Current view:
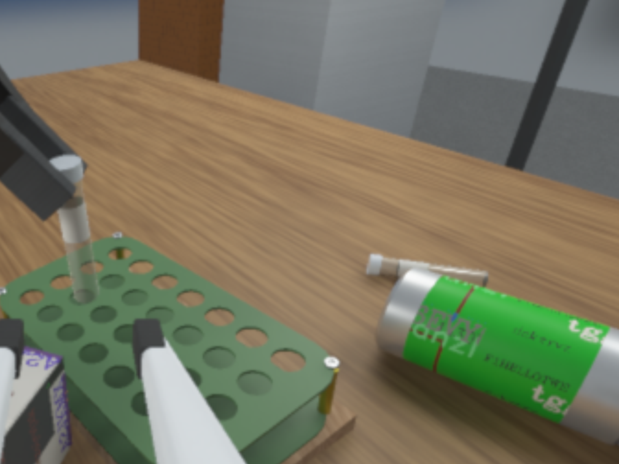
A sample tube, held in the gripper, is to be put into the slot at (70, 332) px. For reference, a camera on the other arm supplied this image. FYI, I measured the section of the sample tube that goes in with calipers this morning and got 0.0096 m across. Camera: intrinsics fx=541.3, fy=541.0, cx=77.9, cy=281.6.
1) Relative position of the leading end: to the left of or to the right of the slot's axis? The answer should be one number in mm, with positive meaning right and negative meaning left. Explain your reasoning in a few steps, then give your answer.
Leading end at [87, 296], slot at [70, 332]
Gap along the axis ≈ 27.5 mm
Pushed straight in, it lands at [96, 348]
Its miss has a component of 22.3 px right
Scale that way ≈ 2.34 px/mm
Offset = 22.3 / 2.34 = 9.5 mm
Final answer: 9.5
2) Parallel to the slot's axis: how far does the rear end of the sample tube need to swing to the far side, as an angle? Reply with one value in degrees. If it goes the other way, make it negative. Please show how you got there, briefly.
Leading end at [87, 296]
50 mm back along its center line: [66, 178]
If it were straight, that would be at [66, 178]
The difference has a component of 0.0 px to the near side
At about 1.23 px/mm, that's 0.0 / 1.23 = 0.0 mm
Its rear end leans asin(0.0 / 50) = 0° that way
Final answer: 0
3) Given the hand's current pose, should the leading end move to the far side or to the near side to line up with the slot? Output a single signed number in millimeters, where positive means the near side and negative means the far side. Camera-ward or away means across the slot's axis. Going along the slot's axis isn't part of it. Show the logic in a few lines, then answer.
Leading end at [87, 296], slot at [70, 332]
Gap along the axis ≈ 27.5 mm
Pushed straight in, it lands at [96, 348]
Its miss has a component of 21.3 px to the near side
Scale that way ≈ 1.54 px/mm
Offset = 21.3 / 1.54 = 13.8 mm
Final answer: -13.8
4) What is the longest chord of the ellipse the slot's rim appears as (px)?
29 px
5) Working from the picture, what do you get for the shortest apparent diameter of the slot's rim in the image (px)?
18 px
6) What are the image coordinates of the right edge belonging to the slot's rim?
[84, 329]
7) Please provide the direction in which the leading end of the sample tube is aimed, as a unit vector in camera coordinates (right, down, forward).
[0.15, 0.81, 0.57]
